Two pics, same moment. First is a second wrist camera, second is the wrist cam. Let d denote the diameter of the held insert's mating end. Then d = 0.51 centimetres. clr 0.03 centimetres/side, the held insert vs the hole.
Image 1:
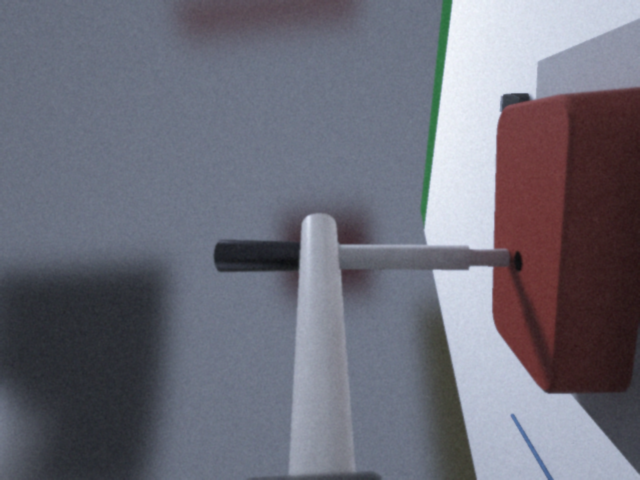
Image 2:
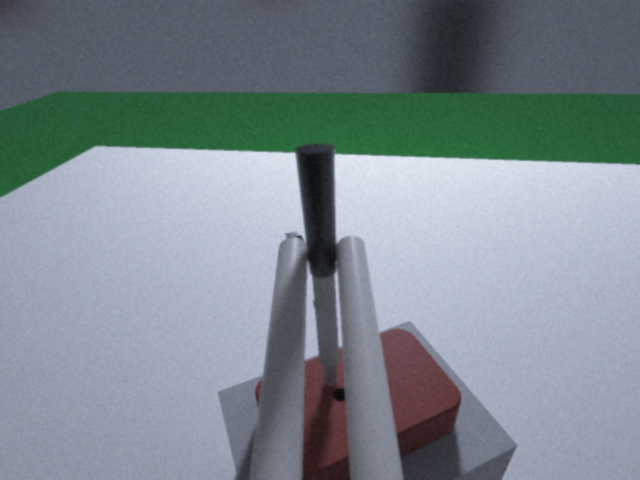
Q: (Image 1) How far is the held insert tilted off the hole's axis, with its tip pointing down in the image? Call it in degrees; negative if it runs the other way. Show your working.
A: Tip at x=507, y=258
50 mm back along its center line: x=334, y=256
If it were straight, that would be at x=332, y=267
The difference has a component of 10.9 px up in the image
At about 3.28 px/mm, that's 10.9 / 3.28 = 3.3 mm
Its back end leans asin(3.3 / 50) = 4° that way, so its tip points down in the image
Answer: 4
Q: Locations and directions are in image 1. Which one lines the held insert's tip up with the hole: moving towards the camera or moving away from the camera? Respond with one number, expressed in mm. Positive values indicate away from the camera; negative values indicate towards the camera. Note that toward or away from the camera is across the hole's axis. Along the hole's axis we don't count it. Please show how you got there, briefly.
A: Image 1: tip at x=507, y=258, hole at x=518, y=261
Image 2: tip at x=330, y=381, hole at x=340, y=394
Let g be the gap along the axis, d the offset away from image 1's camera, and s the offset downward in image 1
s ≈ -1.1 mm
In image 1 it looks 2.7 mm out along the axis: 0.93 g + 0.36 d = 2.7
In image 2 it looks -3.6 mm across the axis (right is positive): -0.68 d - 0.73 s = -3.6
Solving: g = 0.4 mm, d = 6.5 mm
Answer: -6.5
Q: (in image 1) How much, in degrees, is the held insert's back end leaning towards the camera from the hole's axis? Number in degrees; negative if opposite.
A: -6
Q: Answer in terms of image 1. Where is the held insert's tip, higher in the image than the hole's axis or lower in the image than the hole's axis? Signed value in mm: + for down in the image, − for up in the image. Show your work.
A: Tip at x=507, y=258, hole at x=518, y=261
Gap along the axis ≈ 0.5 mm
Pushed straight in, it lands at x=508, y=258
Its miss has a component of 4.0 px up in the image
Scale that way ≈ 3.62 px/mm
Offset = 4.0 / 3.62 = 1.1 mm
Answer: -1.1
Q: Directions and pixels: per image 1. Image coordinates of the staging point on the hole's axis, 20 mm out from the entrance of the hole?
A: x=441, y=265
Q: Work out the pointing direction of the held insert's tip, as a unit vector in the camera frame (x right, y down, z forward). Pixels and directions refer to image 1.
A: [0.98, 0.00, -0.21]
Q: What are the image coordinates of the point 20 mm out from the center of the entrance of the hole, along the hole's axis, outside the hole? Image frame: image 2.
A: x=339, y=358
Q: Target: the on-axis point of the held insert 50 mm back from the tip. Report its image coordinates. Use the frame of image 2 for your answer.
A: x=322, y=267
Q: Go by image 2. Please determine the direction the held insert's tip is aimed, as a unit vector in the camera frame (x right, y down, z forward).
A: [0.06, 0.89, 0.45]
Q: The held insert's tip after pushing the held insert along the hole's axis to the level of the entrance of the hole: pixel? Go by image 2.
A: x=330, y=381
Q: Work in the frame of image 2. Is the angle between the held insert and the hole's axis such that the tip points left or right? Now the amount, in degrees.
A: Right, 1°
